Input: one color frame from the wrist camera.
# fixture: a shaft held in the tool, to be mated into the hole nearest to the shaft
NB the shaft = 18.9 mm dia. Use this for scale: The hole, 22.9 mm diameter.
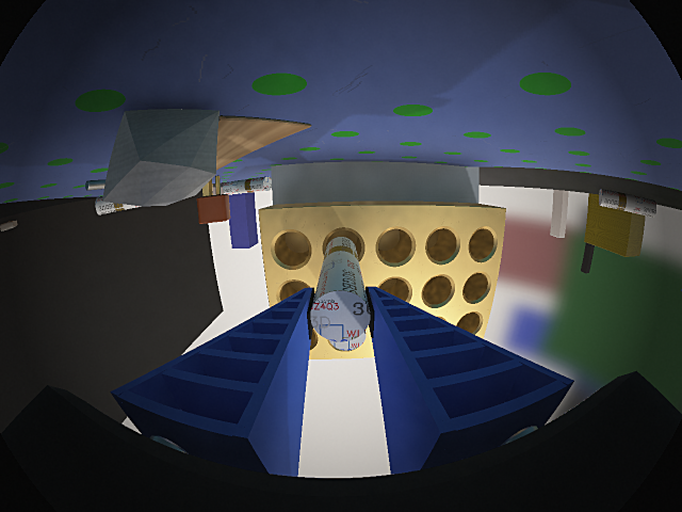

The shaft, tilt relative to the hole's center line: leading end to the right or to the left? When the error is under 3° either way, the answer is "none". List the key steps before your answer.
Leading end at (341, 251)
50 mm back along its center line: (340, 281)
If it were straight, that would be at (342, 281)
The difference has a component of 2.1 px to the left
At about 2.34 px/mm, that's 2.1 / 2.34 = 0.9 mm
Its back end leans asin(0.9 / 50) = 1° that way, so its leading end points to the right
=> none
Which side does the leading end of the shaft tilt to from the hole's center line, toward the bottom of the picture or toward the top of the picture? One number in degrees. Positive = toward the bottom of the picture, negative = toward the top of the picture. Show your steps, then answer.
Leading end at (341, 251)
50 mm back along its center line: (340, 281)
If it were straight, that would be at (342, 281)
The difference has a component of 0.2 px toward the bottom of the picture
At about 2.16 px/mm, that's 0.2 / 2.16 = 0.1 mm
Its back end leans asin(0.1 / 50) = 0° that way
=> 0
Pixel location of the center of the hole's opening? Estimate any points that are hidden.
(343, 248)
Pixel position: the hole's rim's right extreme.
(361, 248)
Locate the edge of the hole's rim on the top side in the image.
(343, 230)
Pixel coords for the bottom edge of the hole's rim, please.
(343, 265)
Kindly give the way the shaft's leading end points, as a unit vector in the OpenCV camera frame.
[0.02, -0.25, 0.97]
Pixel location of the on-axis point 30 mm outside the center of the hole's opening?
(345, 263)
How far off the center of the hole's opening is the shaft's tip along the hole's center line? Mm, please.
Hard to tell when looking along the axis: about 0 to 3 mm. A side view would settle it.
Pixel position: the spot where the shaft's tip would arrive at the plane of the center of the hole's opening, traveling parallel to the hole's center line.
(341, 251)
